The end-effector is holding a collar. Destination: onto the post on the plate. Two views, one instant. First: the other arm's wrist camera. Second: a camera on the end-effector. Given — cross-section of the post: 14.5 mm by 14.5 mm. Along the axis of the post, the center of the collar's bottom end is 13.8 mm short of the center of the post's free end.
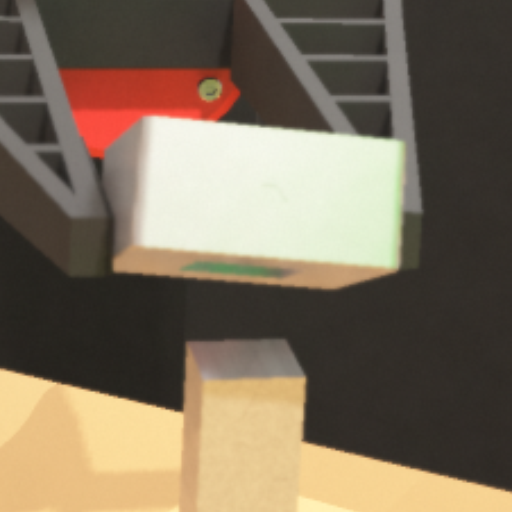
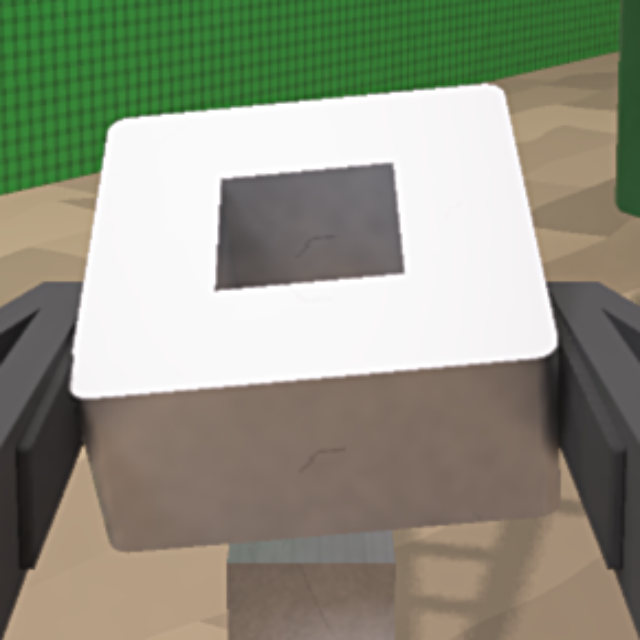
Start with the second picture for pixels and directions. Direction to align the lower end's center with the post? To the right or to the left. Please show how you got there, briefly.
Lower end at (328, 376), post at (311, 526)
Gap along the axis ≈ 13.8 mm
Pushed straight on, it lands at (328, 521)
Its miss has a component of 17.0 px to the right
Scale that way ≈ 10.98 px/mm
Offset = 17.0 / 10.98 = 1.5 mm
Final answer: Left
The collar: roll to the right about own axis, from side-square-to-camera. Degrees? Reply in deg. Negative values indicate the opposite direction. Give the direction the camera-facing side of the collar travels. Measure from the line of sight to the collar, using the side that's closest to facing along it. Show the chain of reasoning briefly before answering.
Across its lower end, its midline runs from (125, 394) to (533, 358)
Square to the camera, that would run from (125, 404) to (531, 348)
So it's rolled about 4° to the left
Final answer: -4
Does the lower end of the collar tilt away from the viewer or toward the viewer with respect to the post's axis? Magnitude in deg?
Away, 24°
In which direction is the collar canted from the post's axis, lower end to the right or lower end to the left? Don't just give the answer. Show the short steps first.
Lower end at (328, 376)
10 mm back along its center line: (317, 292)
If it were straight, that would be at (328, 268)
The difference has a component of 11.5 px to the left
At about 11.39 px/mm, that's 11.5 / 11.39 = 1.0 mm
Its tail end leans asin(1.0 / 10) = 6° that way, so its lower end points to the right
Final answer: Right
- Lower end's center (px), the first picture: (240, 270)
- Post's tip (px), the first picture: (245, 359)
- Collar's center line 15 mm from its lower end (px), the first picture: (248, 164)
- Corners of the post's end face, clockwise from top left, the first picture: (187, 341), (285, 338), (305, 377), (203, 380)
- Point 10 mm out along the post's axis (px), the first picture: (249, 292)
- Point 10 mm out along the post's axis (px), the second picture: (311, 420)
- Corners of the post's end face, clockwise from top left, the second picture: (235, 493), (388, 493), (395, 562), (226, 562)
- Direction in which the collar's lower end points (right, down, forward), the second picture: [0.10, 0.83, 0.54]
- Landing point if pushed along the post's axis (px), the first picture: (236, 362)
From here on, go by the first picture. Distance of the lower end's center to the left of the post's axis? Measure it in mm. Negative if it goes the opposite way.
+1.3
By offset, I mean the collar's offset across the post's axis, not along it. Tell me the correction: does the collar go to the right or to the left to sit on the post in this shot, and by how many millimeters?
To the right, 1.3 millimeters
